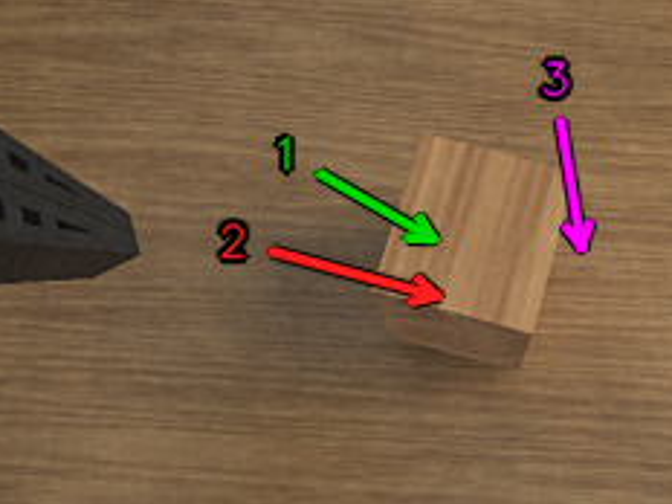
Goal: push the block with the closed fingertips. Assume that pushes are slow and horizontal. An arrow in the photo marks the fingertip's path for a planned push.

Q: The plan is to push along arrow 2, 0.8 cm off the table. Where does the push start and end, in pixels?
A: From (272, 251) to (437, 296)

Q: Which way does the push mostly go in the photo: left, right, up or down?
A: right

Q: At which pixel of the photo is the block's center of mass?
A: (474, 262)

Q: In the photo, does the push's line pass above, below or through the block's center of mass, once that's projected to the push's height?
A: Below it

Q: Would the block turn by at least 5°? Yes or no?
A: Yes
